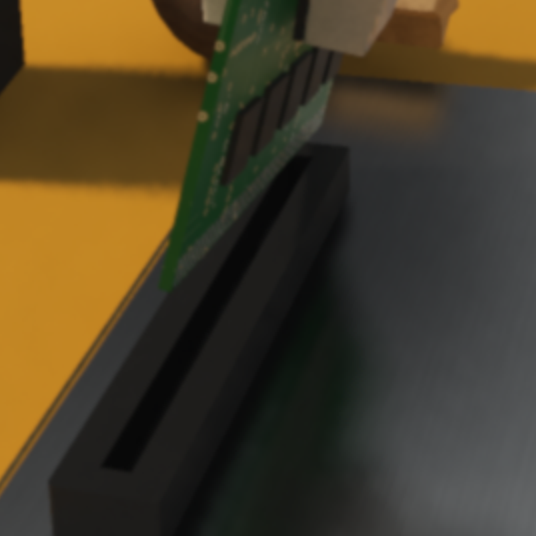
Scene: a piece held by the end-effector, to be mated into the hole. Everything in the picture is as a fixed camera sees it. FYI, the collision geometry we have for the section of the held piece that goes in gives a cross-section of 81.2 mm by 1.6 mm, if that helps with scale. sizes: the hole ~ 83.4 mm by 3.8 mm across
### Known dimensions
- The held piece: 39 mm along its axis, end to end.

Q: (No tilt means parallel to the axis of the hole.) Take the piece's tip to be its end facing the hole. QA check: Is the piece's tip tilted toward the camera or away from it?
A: The tip is tilted 6.7° toward the camera.
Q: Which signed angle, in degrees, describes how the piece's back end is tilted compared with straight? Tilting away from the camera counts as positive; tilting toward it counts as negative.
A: +6.7°
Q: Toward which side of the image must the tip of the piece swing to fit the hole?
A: Right
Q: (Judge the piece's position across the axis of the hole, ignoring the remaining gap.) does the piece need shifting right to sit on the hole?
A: no
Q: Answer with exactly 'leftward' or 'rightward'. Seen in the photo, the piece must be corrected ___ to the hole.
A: leftward
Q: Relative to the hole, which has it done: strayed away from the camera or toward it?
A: away
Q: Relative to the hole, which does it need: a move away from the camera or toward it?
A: toward
